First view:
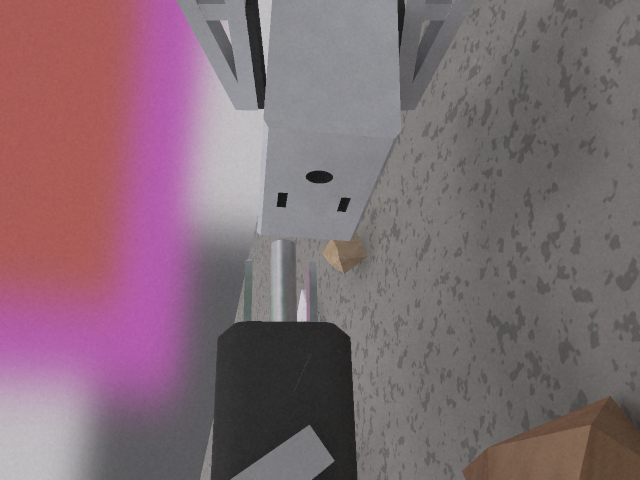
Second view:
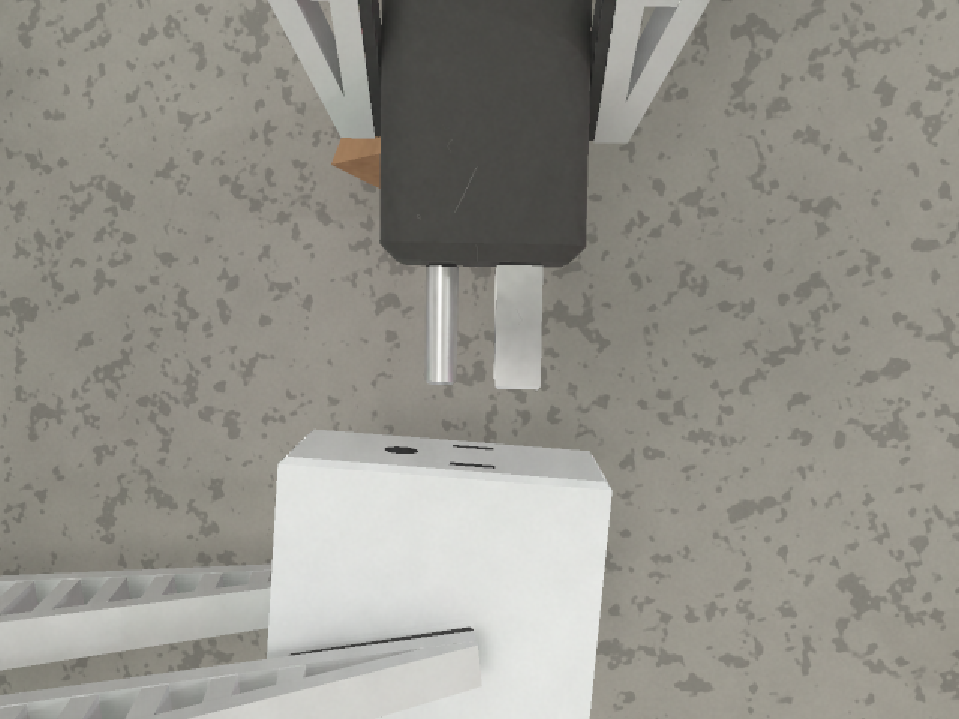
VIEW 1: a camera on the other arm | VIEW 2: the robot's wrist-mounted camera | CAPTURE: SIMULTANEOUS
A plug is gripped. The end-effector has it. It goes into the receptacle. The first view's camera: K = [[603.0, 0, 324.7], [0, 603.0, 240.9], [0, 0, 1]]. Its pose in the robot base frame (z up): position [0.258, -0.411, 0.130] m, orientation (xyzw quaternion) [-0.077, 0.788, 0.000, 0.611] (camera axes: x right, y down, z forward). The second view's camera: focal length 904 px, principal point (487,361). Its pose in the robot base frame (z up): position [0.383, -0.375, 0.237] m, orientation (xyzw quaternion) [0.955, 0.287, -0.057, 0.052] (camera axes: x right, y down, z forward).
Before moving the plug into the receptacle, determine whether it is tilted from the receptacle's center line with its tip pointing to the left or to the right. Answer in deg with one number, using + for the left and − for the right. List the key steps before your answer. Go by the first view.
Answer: Tip at (281,255)
30 mm back along its center line: (281,411)
If it were straight, that would be at (273,412)
The difference has a component of 8.5 px to the right
At about 5.67 px/mm, that's 8.5 / 5.67 = 1.5 mm
Its back end leans asin(1.5 / 30) = 3° that way, so its tip points to the left
Answer: 3

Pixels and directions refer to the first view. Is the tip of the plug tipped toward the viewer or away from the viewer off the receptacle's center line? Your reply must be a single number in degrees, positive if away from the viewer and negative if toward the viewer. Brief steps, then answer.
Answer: Tip at (281,255)
30 mm back along its center line: (281,411)
If it were straight, that would be at (273,412)
The difference has a component of 1.2 px toward the viewer
At about 0.66 px/mm, that's 1.2 / 0.66 = 1.8 mm
Its back end leans asin(1.8 / 30) = 3° that way, so its tip points away from the viewer
Answer: 3

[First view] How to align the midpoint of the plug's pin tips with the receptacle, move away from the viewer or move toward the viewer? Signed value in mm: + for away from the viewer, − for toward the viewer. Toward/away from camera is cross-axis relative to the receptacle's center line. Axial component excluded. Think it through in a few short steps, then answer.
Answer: The first view: tip at (281,255), receptacle at (315,191)
The second view: tip at (480,384), receptacle at (439,453)
Let g be the gap along the axis, d the offset away from the first view's camera, and s the offset to the right in the first view
s ≈ -6.2 mm
In the first view it looks 12.8 mm out along the axis: 0.89 g + 0.45 d + 0.01 s = 12.8
In the second view it looks 5.2 mm across the axis (right is positive): 1.0 d - 0.04 s = 5.2
Solving: g = 11.9 mm, d = 5.0 mm
Answer: -5.0

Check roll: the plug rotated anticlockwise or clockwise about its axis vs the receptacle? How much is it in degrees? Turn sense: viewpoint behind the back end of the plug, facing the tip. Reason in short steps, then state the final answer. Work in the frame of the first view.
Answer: Across its tip, its midline runs from (245,254) to (317,256)
Matched to the receptacle, that would run from (245,254) to (317,256)
So it's rolled about 0°
Answer: 0°
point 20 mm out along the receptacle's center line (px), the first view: (312,287)
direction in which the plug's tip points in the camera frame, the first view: [-0.03, -0.90, 0.43]
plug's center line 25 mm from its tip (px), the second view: (483,211)
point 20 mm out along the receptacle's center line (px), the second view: (449,323)
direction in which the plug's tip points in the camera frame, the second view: [-0.02, 1.00, 0.07]
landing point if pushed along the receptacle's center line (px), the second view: (474,464)
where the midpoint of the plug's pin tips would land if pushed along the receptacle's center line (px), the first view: (284,200)

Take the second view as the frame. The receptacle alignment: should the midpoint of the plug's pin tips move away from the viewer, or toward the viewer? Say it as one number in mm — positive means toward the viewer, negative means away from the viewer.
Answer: -5.9

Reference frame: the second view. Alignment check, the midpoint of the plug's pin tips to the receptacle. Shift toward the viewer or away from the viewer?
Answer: away
